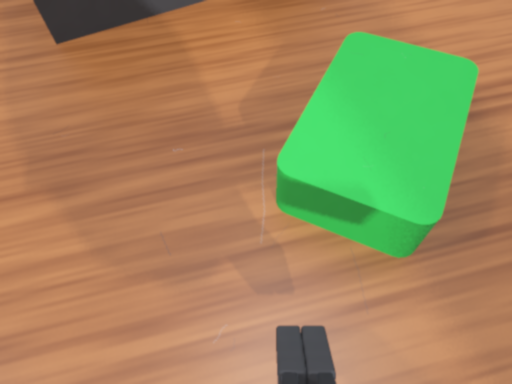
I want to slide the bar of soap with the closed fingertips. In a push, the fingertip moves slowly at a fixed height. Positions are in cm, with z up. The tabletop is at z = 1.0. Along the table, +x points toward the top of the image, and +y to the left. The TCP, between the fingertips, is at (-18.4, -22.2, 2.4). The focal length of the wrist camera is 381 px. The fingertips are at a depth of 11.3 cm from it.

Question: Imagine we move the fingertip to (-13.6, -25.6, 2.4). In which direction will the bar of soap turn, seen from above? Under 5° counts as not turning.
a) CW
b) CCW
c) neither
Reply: b

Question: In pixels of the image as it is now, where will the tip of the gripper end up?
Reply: (385, 198)

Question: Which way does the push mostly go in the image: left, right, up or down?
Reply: up

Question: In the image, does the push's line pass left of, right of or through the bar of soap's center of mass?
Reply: Right of it

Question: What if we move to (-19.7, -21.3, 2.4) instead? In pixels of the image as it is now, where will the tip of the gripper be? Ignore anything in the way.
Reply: (273, 383)

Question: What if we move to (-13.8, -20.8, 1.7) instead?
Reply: (255, 213)

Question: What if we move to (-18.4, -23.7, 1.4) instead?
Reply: (345, 343)
